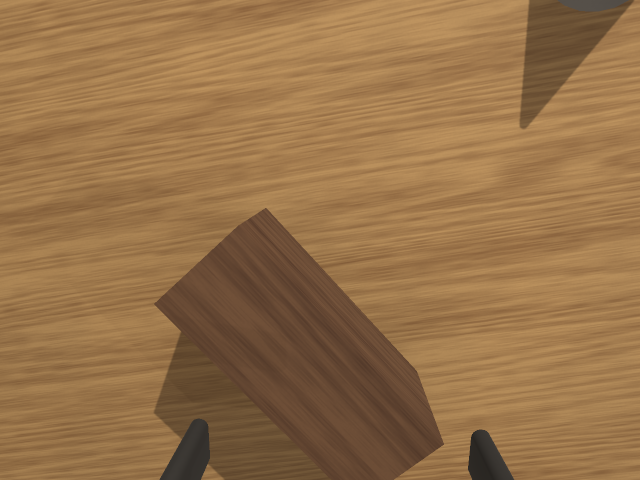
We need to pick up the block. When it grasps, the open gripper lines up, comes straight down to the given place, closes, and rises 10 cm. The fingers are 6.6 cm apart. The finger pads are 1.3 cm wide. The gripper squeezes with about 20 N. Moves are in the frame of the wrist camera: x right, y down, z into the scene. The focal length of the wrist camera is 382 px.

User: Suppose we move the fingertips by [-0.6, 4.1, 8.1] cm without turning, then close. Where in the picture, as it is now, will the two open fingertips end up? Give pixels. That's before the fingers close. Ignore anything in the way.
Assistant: [246, 435] and [387, 441]

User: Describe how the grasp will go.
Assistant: A finger catches its edge, and pushes it aside.

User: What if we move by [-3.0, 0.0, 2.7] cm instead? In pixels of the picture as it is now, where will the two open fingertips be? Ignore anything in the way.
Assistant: [144, 396] and [343, 403]

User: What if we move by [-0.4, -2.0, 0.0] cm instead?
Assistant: [196, 361] and [453, 369]
